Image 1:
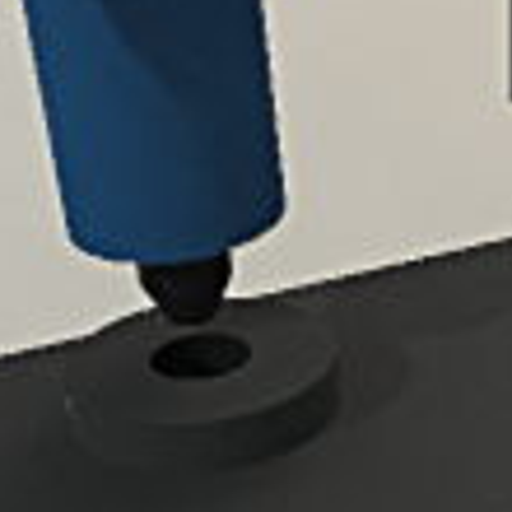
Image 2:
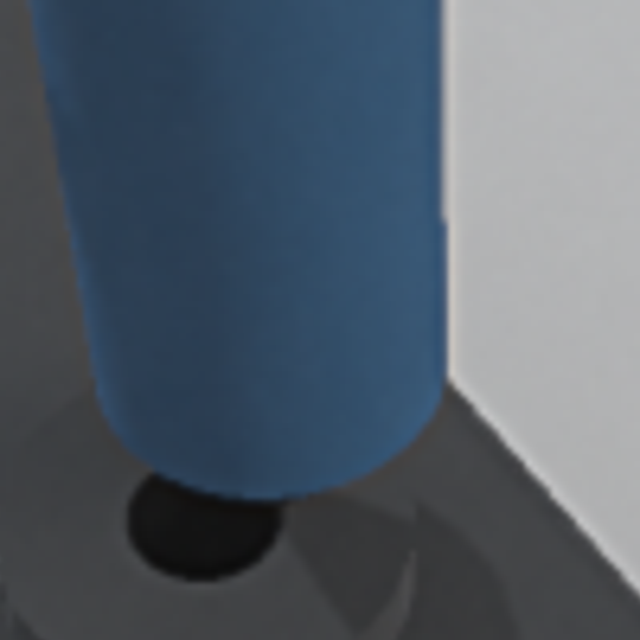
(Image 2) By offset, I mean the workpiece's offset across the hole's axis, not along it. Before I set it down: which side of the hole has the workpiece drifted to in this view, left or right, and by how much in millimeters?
Right, 4.0 millimeters
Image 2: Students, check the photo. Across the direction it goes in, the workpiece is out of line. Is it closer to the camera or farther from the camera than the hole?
Farther
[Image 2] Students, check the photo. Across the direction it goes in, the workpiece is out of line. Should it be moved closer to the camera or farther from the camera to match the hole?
Closer
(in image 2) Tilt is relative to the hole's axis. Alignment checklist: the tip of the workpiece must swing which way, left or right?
left
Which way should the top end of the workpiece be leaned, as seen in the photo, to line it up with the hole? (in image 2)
Right
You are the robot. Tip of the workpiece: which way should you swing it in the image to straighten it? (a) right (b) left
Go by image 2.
b
